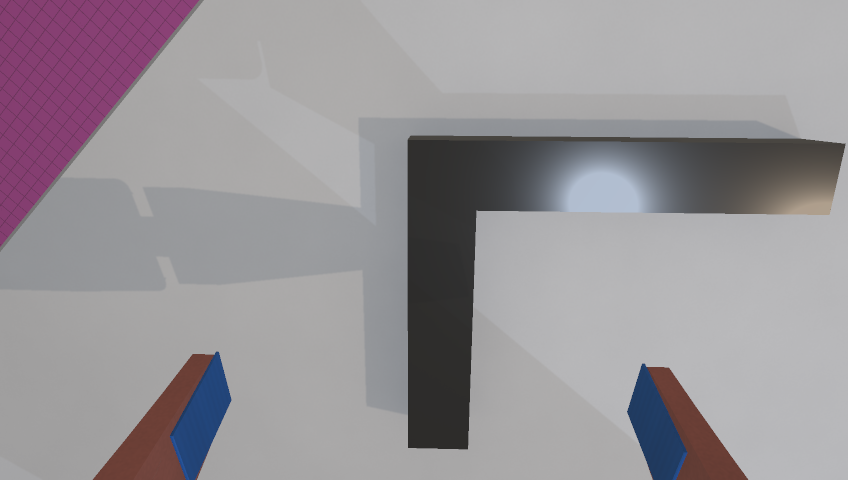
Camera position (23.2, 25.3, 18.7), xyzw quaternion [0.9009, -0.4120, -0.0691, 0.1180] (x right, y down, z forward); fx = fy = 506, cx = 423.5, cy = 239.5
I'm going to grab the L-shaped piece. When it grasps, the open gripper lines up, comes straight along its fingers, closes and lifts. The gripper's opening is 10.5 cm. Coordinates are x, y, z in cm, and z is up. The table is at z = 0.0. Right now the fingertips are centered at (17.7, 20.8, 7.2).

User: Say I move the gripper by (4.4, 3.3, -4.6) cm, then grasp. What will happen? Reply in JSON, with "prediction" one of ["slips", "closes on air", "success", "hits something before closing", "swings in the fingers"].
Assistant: {"prediction": "closes on air"}

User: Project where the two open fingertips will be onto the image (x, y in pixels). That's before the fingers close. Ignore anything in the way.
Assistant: (277, 146) and (609, 152)

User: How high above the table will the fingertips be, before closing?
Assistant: 2.5 cm
